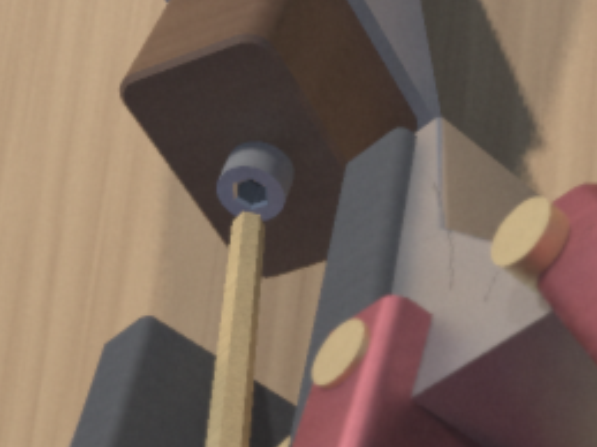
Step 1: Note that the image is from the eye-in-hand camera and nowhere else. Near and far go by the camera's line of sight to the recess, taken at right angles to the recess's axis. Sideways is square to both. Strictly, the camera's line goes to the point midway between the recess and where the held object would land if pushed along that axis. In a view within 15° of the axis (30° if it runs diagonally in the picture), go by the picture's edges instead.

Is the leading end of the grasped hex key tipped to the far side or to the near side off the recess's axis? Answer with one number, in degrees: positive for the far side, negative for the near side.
16

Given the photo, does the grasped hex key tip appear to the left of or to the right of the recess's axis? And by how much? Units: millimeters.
1 mm right

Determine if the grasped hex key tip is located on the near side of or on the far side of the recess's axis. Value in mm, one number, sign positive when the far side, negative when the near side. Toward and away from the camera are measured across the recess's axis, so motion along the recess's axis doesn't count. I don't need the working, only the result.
-11

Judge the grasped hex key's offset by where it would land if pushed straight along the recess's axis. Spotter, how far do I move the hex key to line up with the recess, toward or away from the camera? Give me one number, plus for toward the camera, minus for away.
-11 mm

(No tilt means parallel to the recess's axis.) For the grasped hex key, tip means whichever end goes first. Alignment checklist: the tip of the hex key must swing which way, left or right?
right

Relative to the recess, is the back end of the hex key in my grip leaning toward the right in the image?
Yes

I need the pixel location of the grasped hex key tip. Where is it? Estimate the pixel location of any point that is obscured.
(249, 224)

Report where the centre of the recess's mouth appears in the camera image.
(250, 194)

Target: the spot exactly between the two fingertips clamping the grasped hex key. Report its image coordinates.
(321, 295)

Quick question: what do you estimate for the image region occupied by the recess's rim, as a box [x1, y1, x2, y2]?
[236, 181, 264, 206]

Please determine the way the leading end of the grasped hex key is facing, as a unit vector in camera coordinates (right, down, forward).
[-0.18, -0.44, 0.88]

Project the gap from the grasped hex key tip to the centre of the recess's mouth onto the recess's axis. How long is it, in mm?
18 mm

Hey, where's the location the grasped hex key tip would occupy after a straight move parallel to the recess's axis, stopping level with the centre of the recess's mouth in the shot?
(290, 123)
